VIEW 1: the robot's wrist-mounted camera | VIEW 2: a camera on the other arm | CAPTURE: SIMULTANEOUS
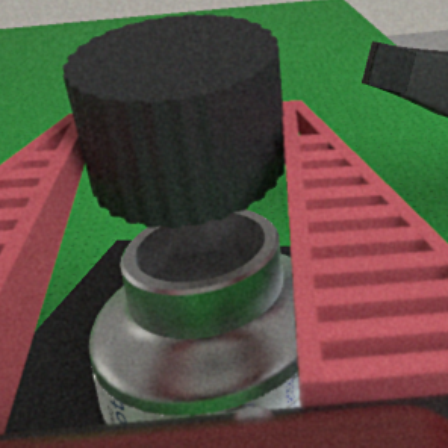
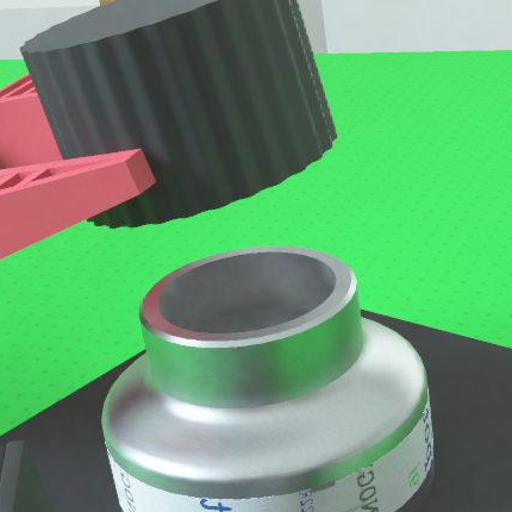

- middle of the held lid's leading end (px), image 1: (191, 165)
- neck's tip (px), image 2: (246, 290)
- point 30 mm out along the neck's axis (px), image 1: (185, 137)
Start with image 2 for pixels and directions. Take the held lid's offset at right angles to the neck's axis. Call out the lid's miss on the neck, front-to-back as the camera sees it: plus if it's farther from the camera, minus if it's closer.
+0.8 mm
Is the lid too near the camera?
No
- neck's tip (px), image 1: (201, 243)
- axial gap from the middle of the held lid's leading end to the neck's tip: 23.6 mm
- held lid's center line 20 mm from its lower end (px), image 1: (180, 93)
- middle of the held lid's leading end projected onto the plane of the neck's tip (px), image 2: (230, 291)
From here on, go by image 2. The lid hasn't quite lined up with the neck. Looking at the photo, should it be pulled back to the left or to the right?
It should be pulled back to the right.
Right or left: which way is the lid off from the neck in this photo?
It's off to the left.
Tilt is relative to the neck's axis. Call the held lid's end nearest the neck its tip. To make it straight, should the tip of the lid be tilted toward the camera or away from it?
The tip should be tilted 5° away from the camera.
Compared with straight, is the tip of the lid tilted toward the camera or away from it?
The tip is tilted 5° toward the camera.
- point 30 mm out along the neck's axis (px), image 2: (221, 136)
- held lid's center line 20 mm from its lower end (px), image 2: (173, 63)
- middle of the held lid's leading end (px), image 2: (210, 171)
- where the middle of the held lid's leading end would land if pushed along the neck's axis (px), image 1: (203, 249)
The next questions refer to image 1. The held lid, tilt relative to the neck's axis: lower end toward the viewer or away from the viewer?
away
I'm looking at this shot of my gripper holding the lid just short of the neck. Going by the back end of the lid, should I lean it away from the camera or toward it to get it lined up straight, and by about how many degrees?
Away from the camera, 10°
